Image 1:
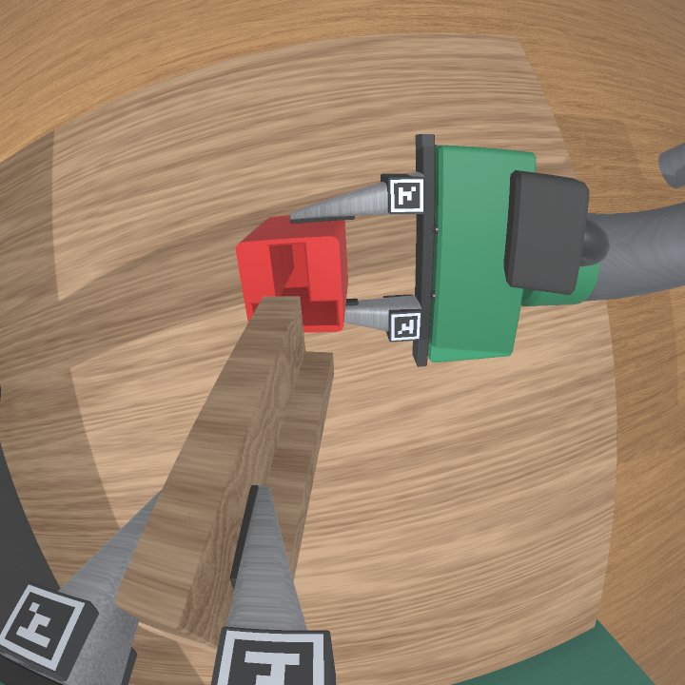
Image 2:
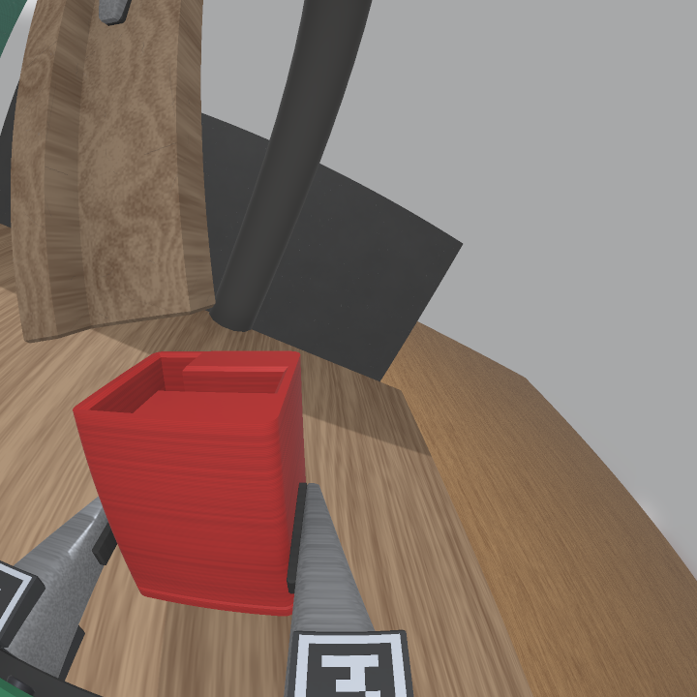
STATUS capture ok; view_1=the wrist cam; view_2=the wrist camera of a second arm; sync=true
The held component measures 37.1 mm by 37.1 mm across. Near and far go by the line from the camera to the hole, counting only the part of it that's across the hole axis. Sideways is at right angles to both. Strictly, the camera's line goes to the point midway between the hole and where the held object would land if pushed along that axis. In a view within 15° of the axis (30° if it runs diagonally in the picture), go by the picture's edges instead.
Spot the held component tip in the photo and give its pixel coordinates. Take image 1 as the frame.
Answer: [287, 335]
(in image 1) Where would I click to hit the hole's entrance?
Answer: [290, 288]
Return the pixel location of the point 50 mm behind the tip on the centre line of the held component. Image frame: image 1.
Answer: [252, 426]
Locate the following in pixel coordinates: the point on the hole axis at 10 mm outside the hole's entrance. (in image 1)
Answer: [286, 297]
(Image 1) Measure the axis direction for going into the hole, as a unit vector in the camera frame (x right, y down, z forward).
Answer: [0.07, -0.51, 0.86]
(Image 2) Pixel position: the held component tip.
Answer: [133, 320]
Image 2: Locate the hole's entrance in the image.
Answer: [197, 377]
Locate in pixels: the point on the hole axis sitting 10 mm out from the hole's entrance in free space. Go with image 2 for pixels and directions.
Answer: [192, 334]
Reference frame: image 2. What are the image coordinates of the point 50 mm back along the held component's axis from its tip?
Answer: [120, 114]
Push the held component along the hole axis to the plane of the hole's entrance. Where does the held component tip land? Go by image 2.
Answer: [140, 375]
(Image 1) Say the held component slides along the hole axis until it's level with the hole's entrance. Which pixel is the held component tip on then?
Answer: [292, 320]
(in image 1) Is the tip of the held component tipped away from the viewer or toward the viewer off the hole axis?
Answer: toward
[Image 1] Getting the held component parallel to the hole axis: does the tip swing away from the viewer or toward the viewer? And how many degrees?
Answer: away, 6 degrees
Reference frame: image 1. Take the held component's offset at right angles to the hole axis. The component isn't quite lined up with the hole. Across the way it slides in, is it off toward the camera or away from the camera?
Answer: away
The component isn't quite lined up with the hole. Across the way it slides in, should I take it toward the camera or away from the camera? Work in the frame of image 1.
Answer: toward
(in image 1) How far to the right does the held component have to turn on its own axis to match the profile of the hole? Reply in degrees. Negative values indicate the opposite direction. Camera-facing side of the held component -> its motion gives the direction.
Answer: -2
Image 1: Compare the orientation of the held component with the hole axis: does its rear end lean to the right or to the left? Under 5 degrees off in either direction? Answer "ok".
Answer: ok
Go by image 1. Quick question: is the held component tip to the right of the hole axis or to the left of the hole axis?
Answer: right
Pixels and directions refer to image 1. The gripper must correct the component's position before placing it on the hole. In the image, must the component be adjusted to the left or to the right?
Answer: To the left
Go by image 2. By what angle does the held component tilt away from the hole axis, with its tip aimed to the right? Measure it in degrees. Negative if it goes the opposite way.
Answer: 3
